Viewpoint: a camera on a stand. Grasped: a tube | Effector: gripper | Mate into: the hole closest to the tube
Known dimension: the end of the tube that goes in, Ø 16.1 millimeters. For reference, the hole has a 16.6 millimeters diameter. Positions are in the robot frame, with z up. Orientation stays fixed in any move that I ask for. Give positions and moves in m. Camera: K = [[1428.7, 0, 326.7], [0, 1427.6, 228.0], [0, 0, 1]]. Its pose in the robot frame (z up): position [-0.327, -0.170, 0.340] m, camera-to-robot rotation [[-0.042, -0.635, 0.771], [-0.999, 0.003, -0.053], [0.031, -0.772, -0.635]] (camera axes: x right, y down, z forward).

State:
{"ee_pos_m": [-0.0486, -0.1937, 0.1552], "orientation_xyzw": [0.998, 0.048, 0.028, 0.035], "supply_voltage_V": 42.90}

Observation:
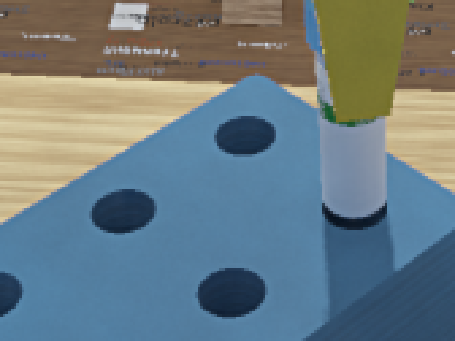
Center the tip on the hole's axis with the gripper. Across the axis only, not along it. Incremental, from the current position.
[-0.0001, 0.0000, 0.0000]
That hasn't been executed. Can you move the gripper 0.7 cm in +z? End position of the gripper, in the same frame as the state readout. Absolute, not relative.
[-0.0486, -0.1937, 0.1622]
